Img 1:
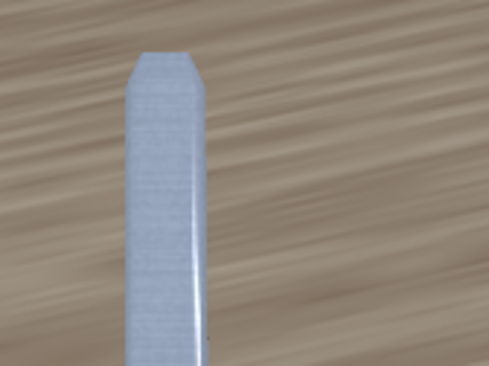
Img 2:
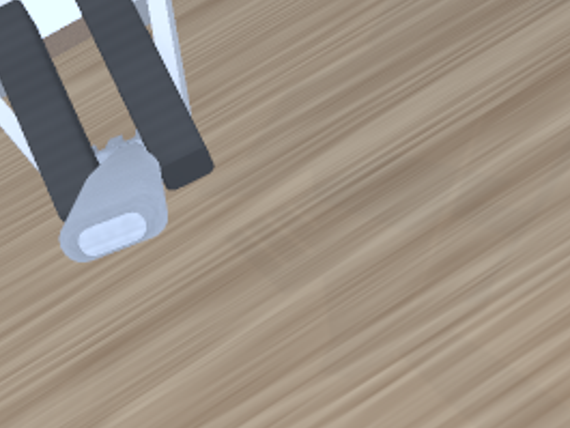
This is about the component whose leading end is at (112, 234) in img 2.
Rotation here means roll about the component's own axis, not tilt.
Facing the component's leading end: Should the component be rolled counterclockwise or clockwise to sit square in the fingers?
counterclockwise
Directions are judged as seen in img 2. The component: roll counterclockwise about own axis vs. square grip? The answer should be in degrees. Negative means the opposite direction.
-6
